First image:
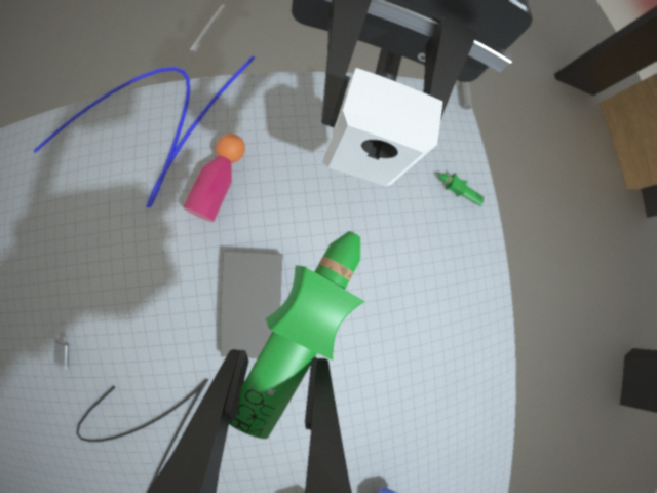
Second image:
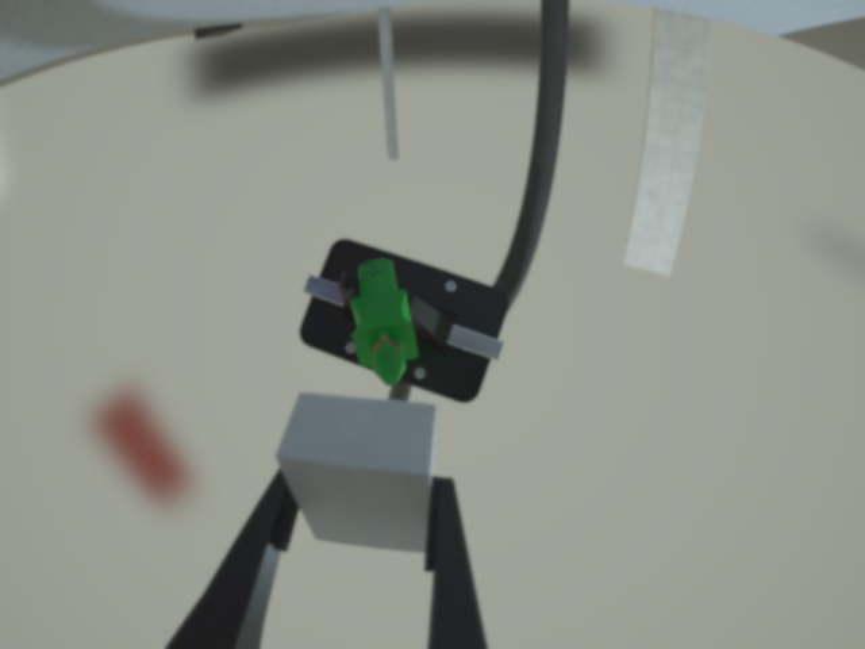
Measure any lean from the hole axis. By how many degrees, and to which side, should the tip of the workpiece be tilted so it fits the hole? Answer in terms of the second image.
14° to the left
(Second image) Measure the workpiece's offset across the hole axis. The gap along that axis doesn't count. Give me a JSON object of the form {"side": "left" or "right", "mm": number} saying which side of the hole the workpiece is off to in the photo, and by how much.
{"side": "left", "mm": 0.9}
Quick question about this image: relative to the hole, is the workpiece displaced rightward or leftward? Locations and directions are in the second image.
It's displaced leftward.
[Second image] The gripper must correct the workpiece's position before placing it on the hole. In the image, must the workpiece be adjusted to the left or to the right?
To the right
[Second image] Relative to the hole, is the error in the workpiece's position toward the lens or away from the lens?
Toward the lens
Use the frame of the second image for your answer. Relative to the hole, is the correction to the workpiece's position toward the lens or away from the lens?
Away from the lens
